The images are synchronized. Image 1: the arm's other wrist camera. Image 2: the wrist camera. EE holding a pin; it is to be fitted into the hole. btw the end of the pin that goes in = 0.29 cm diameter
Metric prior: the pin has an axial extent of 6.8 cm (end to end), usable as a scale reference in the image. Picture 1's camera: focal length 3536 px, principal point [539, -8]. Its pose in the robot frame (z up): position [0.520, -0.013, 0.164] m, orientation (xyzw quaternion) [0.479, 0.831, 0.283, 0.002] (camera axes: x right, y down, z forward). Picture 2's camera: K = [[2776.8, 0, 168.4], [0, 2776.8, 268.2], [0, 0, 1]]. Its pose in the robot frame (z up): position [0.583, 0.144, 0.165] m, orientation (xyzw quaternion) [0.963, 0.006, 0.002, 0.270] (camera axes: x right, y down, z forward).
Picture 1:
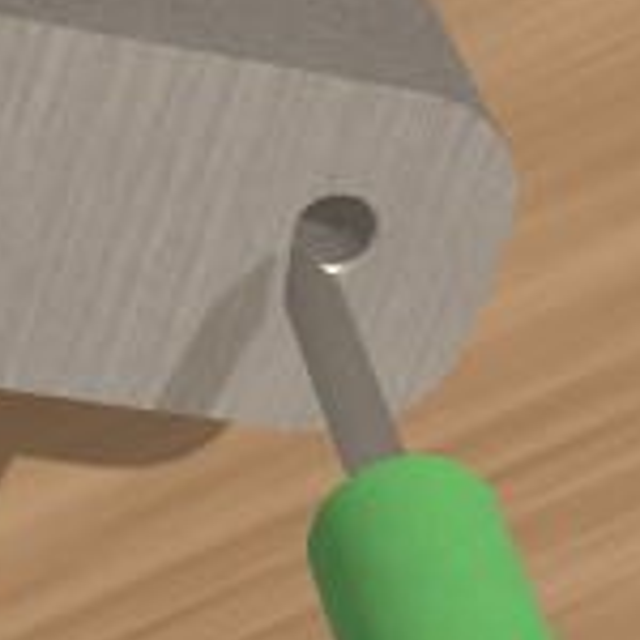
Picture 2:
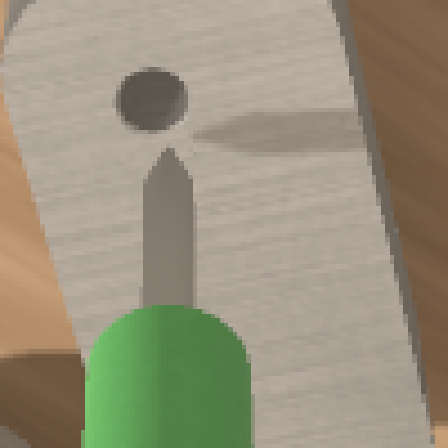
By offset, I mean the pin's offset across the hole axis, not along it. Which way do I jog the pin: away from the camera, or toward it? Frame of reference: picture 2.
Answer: toward
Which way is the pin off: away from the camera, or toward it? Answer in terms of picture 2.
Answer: away
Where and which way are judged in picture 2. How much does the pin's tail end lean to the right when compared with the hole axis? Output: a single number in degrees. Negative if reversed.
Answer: 0
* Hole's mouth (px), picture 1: [335, 233]
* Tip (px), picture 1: [294, 249]
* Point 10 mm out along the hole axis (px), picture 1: [381, 344]
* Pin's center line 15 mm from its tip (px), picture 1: [360, 422]
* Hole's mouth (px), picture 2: [153, 102]
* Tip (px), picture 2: [168, 149]
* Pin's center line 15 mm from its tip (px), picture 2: [168, 284]
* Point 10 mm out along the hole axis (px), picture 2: [152, 185]
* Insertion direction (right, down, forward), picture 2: [0.00, -0.52, 0.85]
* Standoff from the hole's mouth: 2 mm
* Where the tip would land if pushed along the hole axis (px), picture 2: [168, 136]
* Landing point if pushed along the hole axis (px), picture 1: [287, 231]
